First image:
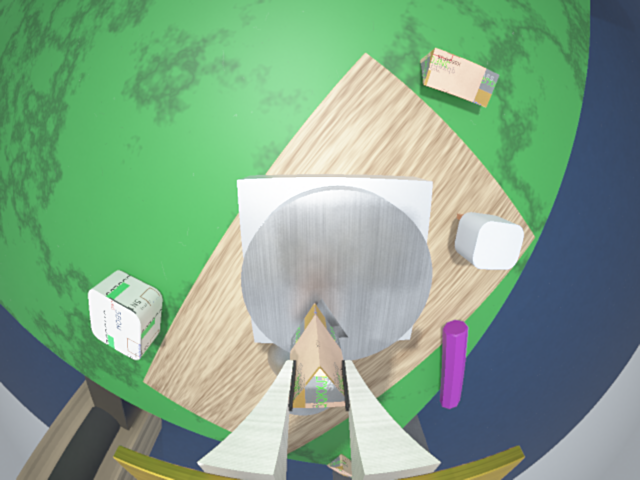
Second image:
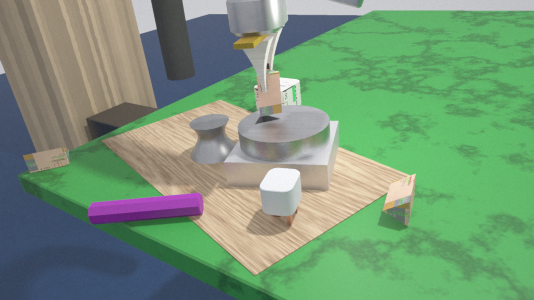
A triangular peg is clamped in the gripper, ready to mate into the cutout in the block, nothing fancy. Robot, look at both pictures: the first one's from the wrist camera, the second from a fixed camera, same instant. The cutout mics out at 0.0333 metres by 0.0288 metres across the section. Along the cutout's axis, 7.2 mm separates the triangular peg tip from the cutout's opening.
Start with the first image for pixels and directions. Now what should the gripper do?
Tilt the triangular peg's back end 2° to the left and 2° away from the viewer, pivoting on its tip. Shift the triangular peg 3.8 mm to the right and 4.4 mm away from the viewer. Then guide it straight in.
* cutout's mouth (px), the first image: [321, 325]
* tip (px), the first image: [314, 327]
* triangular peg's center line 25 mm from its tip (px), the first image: [316, 355]
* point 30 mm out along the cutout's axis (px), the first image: [322, 360]
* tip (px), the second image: [269, 112]
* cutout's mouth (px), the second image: [265, 118]
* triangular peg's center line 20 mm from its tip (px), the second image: [268, 96]
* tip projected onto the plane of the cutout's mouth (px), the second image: [269, 117]
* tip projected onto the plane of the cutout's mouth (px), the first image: [314, 319]

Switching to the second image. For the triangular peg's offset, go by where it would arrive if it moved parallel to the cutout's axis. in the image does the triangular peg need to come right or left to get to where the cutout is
left

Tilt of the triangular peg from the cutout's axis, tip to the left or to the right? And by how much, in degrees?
left, 2°
